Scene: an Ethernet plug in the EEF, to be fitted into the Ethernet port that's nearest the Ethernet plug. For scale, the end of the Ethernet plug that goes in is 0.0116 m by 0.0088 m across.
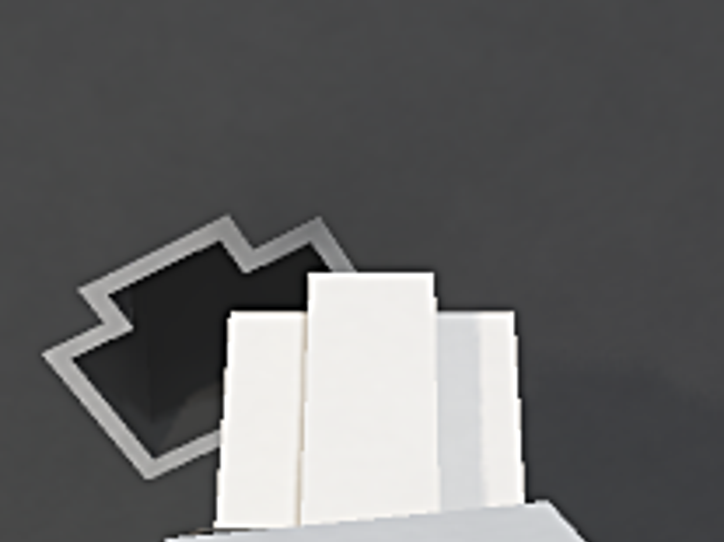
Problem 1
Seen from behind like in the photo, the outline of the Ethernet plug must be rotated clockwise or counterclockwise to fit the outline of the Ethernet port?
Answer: counterclockwise
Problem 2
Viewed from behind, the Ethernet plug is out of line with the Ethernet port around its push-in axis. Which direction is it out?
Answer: Clockwise
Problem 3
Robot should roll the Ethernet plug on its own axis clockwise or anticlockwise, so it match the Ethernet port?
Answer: anticlockwise
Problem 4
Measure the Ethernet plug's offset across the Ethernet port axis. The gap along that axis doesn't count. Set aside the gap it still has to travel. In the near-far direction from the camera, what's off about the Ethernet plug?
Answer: It's too near the camera.
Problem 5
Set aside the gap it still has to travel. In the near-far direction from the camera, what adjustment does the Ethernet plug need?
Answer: Move it farther from the camera.
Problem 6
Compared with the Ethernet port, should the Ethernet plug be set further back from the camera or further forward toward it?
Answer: Further back
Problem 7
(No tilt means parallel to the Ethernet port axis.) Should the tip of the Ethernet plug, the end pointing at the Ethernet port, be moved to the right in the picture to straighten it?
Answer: No
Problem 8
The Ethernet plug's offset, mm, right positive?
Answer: 6.1 mm
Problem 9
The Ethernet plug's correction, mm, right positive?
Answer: -6.1 mm
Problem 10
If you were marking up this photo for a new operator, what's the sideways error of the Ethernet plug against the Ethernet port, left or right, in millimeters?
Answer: Right, 6.1 mm
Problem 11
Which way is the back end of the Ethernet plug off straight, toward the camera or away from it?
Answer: Away from the camera, by 4°.
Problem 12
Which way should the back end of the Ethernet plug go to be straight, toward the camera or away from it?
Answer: Toward the camera, by 4°.
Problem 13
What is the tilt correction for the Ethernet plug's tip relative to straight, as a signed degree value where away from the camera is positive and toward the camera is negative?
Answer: +4°
